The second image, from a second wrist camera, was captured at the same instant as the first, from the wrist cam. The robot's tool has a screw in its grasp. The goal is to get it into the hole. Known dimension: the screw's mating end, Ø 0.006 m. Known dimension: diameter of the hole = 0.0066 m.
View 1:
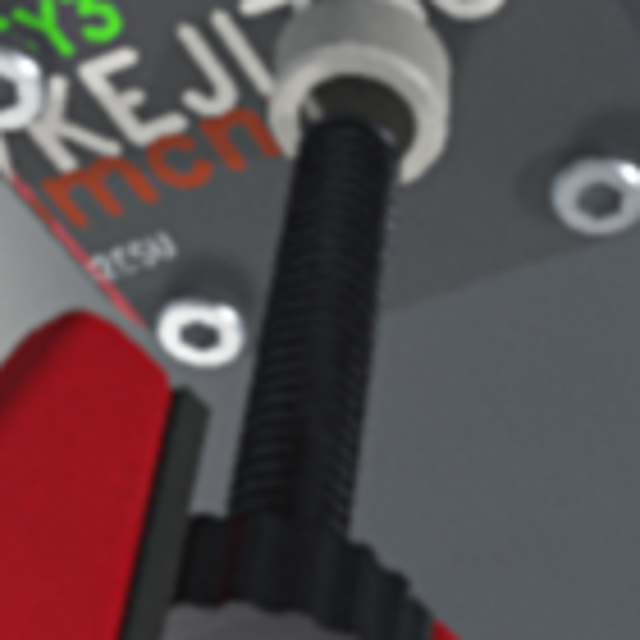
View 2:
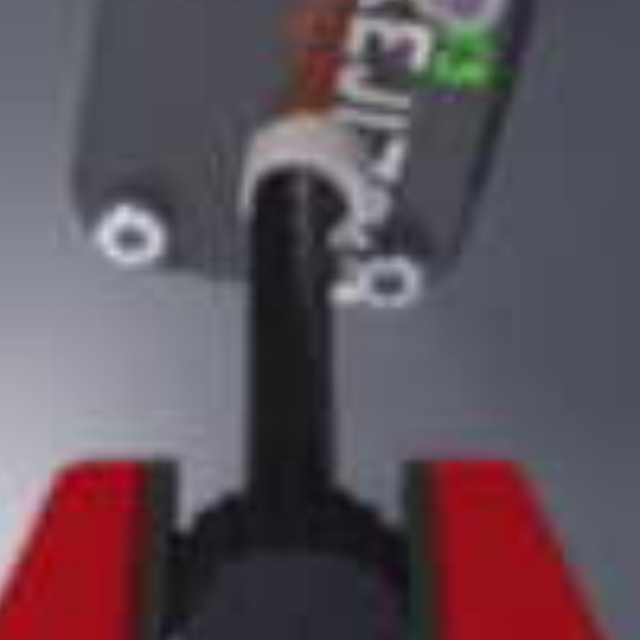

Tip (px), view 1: (350, 155)
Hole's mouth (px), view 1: (357, 124)
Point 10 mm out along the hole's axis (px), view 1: (344, 252)
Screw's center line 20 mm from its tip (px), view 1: (306, 408)
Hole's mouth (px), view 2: (306, 205)
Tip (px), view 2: (290, 192)
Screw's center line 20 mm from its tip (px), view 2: (290, 393)
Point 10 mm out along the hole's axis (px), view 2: (297, 300)
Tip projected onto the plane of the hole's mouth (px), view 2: (290, 189)
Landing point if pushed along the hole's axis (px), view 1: (350, 151)
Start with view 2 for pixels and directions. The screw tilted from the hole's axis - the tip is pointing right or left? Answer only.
Left
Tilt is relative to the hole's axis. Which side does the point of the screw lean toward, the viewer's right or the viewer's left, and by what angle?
The viewer's left, 3.9°
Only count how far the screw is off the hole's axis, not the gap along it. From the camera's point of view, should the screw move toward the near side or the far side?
Toward the far side.
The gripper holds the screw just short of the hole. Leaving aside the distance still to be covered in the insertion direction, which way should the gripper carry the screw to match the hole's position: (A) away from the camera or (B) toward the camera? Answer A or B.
A
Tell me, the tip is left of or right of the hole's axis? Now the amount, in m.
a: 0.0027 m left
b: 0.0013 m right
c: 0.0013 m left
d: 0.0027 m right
c
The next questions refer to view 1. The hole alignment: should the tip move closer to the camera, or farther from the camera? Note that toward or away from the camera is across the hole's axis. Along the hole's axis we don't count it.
Closer
